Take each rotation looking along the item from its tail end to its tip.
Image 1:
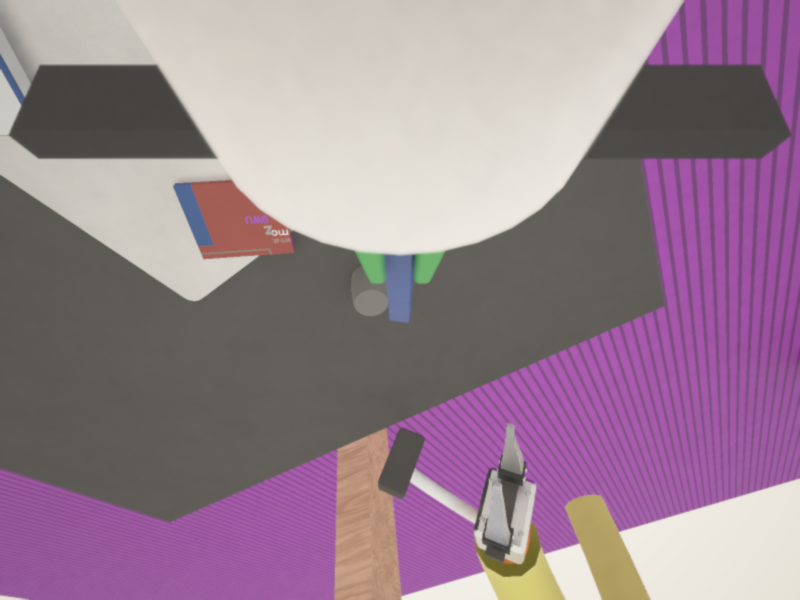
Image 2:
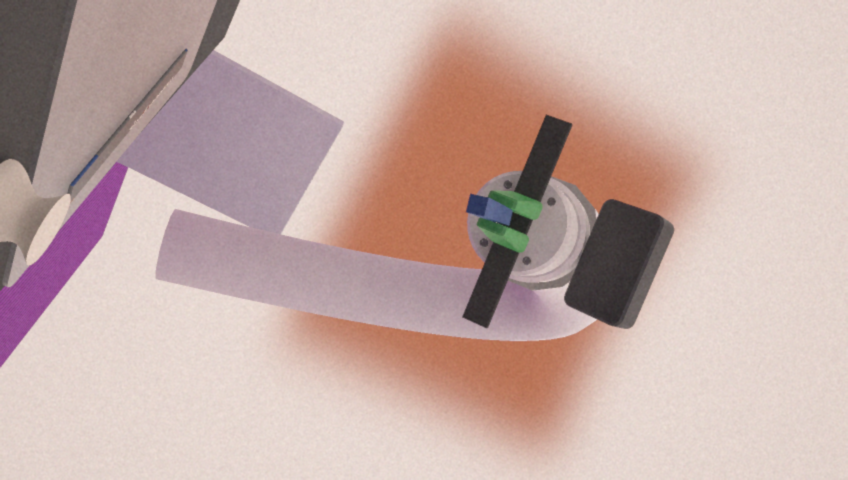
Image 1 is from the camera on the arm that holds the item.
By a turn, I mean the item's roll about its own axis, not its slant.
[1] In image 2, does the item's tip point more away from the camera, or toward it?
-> Toward
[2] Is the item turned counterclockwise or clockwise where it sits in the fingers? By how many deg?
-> 9 degrees clockwise
